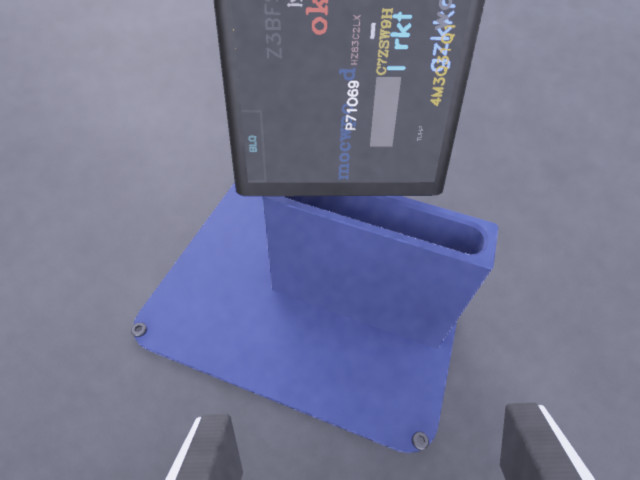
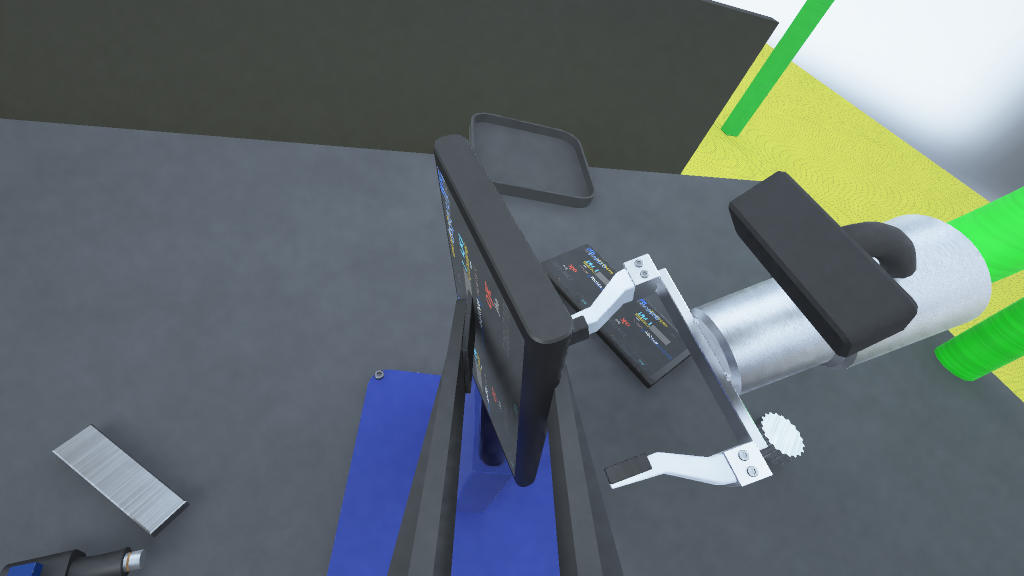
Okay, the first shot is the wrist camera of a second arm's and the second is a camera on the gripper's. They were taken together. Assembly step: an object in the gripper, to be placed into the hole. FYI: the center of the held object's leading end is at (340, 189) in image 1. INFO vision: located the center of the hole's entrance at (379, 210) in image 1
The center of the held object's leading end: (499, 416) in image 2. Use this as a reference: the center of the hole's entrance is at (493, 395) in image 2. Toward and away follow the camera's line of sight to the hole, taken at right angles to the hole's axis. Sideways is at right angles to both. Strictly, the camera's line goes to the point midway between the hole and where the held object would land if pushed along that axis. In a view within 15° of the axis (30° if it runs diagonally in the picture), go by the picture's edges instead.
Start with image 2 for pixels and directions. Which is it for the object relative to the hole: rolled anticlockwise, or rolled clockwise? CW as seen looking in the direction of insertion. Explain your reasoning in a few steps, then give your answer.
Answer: Across its bottom, its midline runs from (491, 419) to (507, 412)
Matched to the hole, that would run from (490, 416) to (508, 415)
So it's rolled about 23° anticlockwise
=> anticlockwise

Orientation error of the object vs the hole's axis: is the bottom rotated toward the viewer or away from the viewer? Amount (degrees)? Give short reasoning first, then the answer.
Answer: Bottom at (499, 416)
50 mm back along its center line: (497, 370)
If it were straight, that would be at (532, 358)
The difference has a component of 24.3 px toward the viewer
At about 2.18 px/mm, that's 24.3 / 2.18 = 11.1 mm
Its rear end leans asin(11.1 / 50) = 13° that way, so its bottom points away from the viewer
=> away, 13°

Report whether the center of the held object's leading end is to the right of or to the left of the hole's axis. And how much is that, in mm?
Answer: right, 7.1 mm

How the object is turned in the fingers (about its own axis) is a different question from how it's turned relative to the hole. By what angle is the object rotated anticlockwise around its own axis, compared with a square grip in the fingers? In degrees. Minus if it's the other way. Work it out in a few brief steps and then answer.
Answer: Across its bottom, its midline runs from (491, 419) to (507, 412)
Square in the fingers, that would run from (490, 416) to (508, 415)
So it's rolled about 23° anticlockwise
=> 23

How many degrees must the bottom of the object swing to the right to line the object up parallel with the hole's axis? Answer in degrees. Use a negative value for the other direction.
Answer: -10

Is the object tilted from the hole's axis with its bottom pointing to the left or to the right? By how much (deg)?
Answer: right, 10°

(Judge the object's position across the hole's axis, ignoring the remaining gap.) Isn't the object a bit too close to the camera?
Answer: Yes

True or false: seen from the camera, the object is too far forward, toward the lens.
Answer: True
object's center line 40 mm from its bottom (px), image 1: (347, 53)
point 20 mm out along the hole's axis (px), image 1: (390, 163)
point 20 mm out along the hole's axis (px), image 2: (504, 374)
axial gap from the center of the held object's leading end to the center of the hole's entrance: 5.4 mm
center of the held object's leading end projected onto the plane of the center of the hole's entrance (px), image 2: (496, 421)
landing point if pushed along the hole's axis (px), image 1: (339, 201)

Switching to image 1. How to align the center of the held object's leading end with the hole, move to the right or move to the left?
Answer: right

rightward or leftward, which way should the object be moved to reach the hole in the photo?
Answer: rightward

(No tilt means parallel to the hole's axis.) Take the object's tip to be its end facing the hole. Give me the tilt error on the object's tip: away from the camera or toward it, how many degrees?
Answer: Toward the camera, 16°

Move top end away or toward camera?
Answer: toward
